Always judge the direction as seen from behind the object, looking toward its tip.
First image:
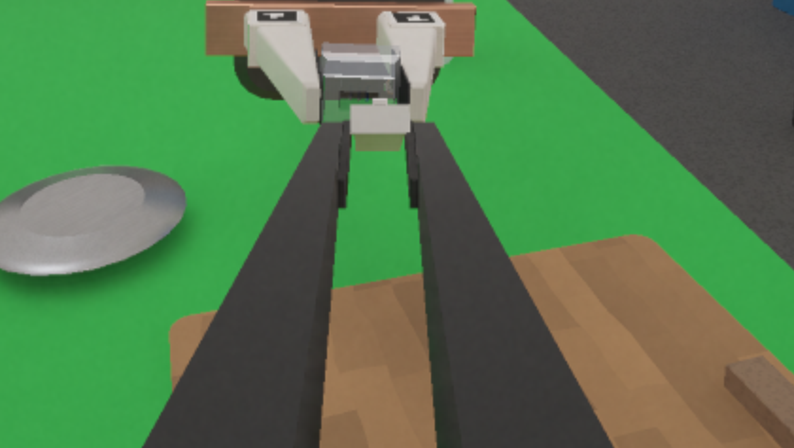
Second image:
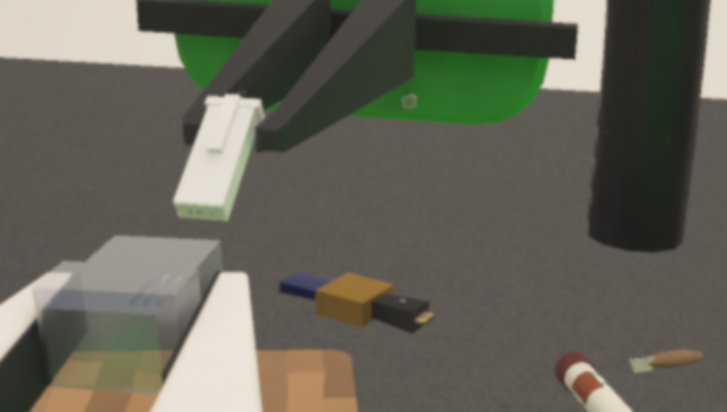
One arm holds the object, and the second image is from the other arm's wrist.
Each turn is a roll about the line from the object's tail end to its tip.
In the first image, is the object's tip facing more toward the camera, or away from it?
away
